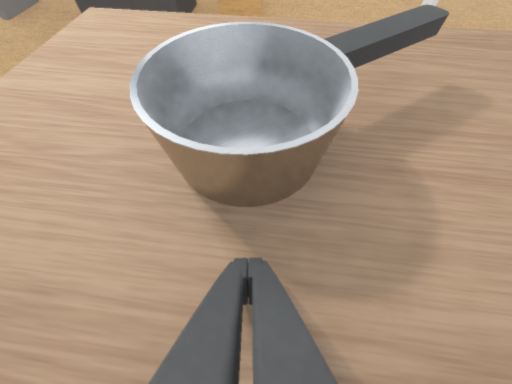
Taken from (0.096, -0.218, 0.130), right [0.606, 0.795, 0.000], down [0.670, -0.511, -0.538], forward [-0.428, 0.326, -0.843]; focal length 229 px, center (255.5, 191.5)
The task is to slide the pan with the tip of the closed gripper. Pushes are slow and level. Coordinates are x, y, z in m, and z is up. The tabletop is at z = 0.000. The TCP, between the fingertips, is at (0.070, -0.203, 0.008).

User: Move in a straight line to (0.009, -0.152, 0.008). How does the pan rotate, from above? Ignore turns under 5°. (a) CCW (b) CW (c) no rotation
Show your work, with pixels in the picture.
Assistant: The push goes from (248, 269) to (254, 155).
In the picture, it goes mostly up.
The center of mass is at (257, 117). Projected to the push's height, it's at (257, 133).
The push's line passes through the center of mass.
Pushing up, through the center of mass, slides it with almost no turn.
Answer: c
